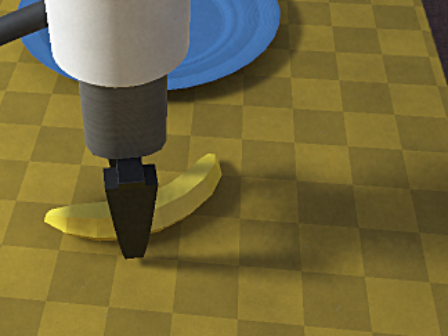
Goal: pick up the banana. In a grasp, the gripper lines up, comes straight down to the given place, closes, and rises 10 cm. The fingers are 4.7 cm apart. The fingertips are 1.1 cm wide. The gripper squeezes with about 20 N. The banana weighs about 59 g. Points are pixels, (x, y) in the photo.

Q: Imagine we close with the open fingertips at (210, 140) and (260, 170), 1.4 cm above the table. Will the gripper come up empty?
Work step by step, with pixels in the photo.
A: Way in: clear.
Between the pads: nothing. They close 0.5 cm short of it.
Answer: Yes.
